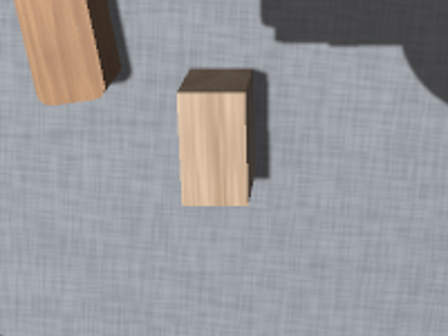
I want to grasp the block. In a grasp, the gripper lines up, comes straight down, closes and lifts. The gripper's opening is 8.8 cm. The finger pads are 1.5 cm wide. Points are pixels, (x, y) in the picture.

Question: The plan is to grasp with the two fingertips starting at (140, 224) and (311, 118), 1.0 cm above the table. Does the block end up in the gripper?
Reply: Yes.
